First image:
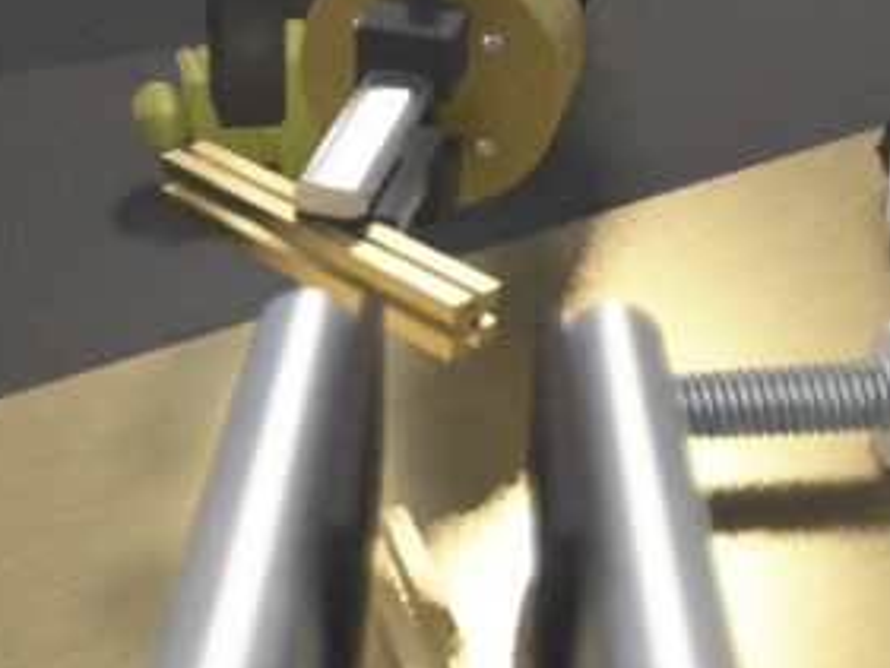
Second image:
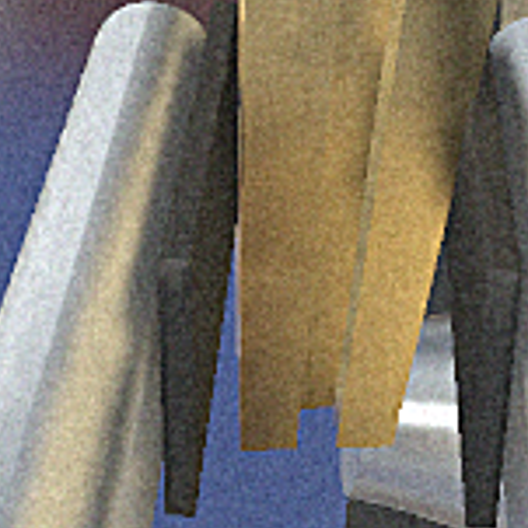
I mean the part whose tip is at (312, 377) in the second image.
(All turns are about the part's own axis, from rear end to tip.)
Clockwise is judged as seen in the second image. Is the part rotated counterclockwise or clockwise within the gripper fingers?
counterclockwise
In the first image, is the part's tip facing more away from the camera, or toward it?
toward
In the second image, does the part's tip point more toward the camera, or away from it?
away
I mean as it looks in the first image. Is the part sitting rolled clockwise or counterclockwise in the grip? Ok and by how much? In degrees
5° clockwise
